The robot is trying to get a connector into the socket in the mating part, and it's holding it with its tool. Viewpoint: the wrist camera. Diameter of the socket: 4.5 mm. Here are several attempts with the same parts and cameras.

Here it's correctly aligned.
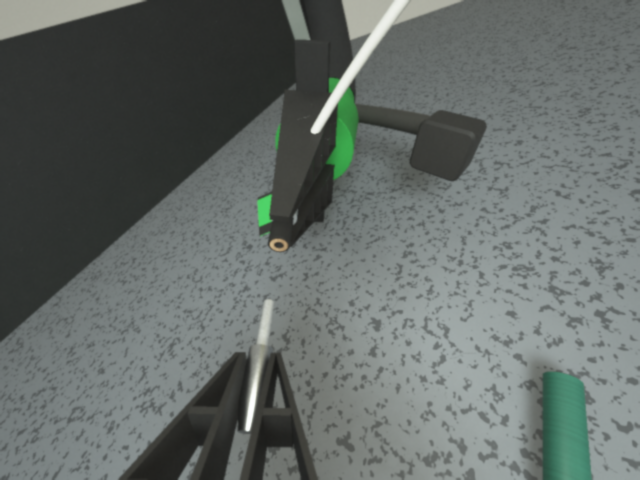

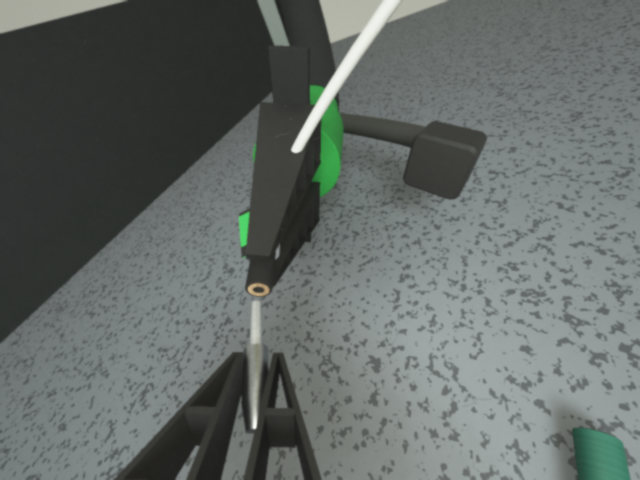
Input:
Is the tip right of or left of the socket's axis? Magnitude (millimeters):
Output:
0.2 mm left
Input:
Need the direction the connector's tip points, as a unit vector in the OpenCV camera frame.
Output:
[-0.16, -0.68, 0.71]

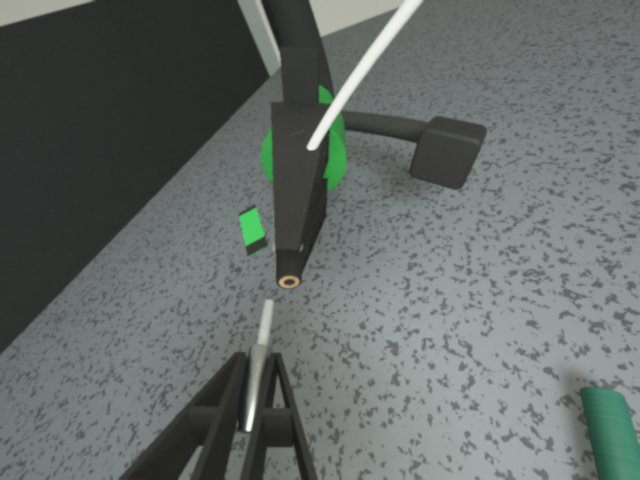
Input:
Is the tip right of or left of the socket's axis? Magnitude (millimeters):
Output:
7.7 mm left
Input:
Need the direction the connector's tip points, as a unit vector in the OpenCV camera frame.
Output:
[0.01, -0.71, 0.71]

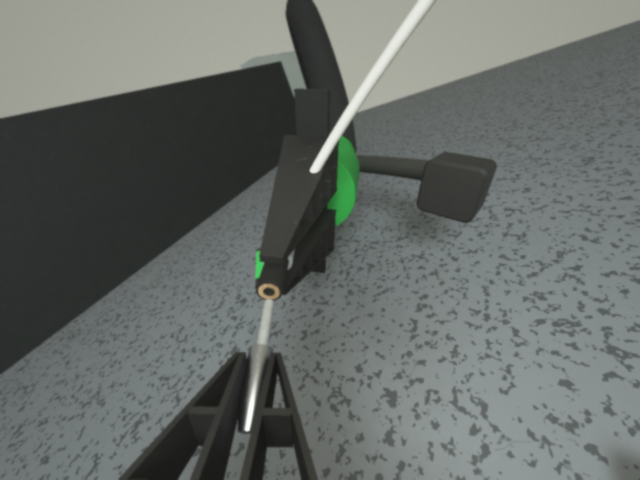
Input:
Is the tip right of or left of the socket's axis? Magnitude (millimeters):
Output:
1.0 mm right
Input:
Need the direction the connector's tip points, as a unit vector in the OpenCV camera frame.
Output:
[0.01, -0.71, 0.71]

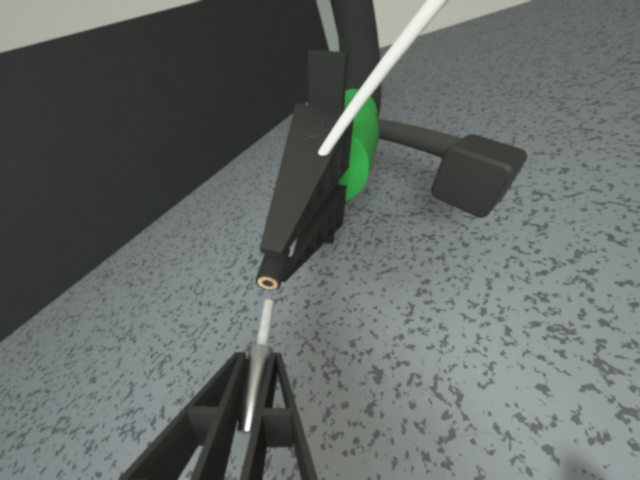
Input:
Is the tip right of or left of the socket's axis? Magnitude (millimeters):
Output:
2.6 mm right
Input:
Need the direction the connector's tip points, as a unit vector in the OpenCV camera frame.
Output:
[0.01, -0.71, 0.71]

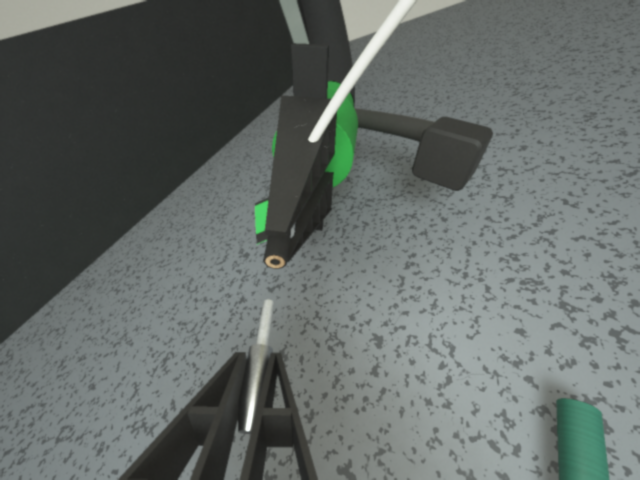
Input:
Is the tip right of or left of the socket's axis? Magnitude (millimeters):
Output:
0.2 mm right
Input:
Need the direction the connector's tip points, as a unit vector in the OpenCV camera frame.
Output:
[0.01, -0.71, 0.71]

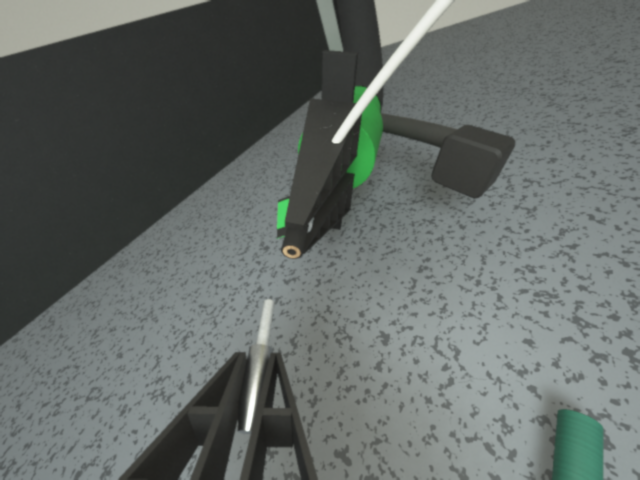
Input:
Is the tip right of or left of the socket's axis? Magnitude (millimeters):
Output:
3.4 mm left
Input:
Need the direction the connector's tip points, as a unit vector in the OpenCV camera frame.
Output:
[0.01, -0.71, 0.71]

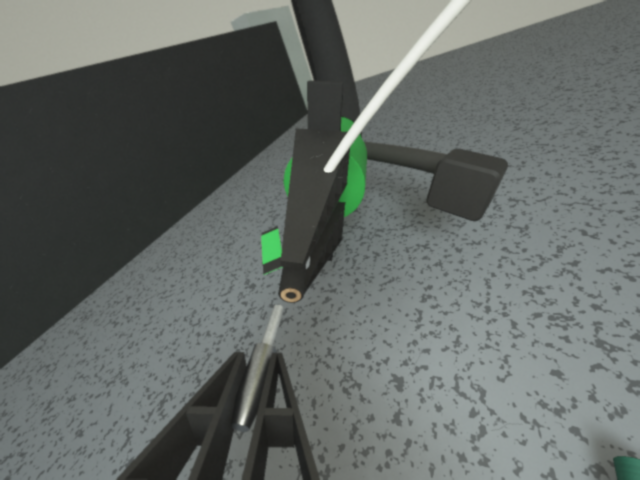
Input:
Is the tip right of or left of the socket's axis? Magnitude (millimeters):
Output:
3.9 mm left
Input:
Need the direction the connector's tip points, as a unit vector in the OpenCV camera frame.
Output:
[0.13, -0.58, 0.81]
